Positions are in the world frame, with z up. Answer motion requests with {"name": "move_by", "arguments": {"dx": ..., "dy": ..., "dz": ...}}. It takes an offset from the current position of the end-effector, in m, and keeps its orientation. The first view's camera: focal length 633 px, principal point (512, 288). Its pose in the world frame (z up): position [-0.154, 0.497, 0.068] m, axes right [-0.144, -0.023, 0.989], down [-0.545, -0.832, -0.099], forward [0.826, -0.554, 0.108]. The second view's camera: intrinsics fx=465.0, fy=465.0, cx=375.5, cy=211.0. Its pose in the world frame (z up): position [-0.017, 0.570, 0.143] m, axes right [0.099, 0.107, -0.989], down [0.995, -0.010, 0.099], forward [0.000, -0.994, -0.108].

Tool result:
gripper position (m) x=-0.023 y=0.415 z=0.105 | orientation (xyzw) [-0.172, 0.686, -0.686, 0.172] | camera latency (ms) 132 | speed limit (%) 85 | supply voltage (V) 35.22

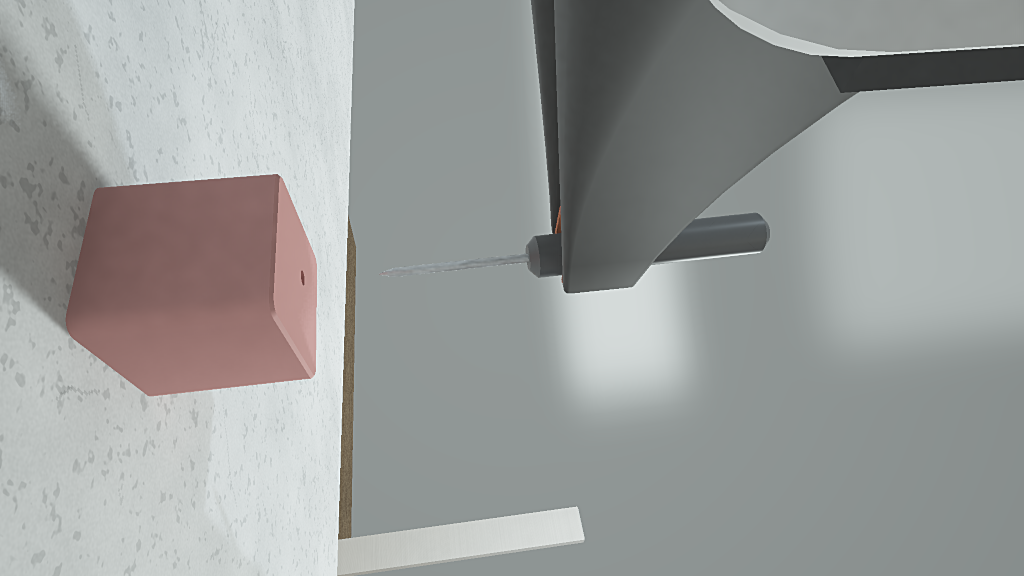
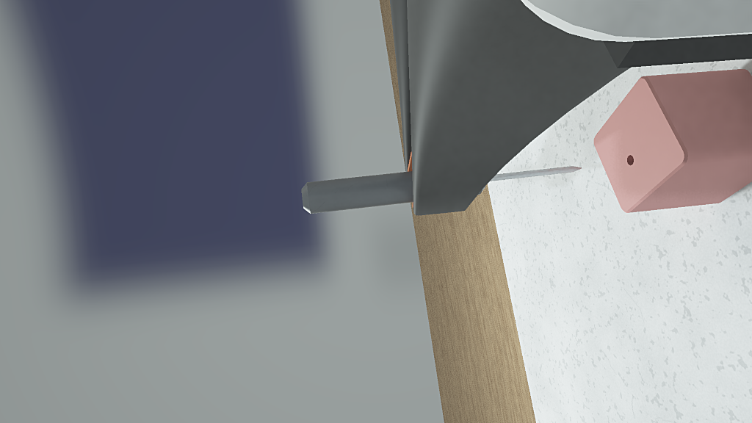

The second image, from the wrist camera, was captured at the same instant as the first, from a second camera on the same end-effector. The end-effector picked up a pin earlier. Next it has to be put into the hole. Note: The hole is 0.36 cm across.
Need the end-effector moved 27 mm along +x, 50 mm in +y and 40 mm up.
{"name": "move_by", "arguments": {"dx": 0.027, "dy": 0.050, "dz": 0.040}}
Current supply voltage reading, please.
35.22 V
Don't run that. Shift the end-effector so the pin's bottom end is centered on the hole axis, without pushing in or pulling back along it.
{"name": "move_by", "arguments": {"dx": -0.001, "dy": 0.002, "dz": 0.000}}
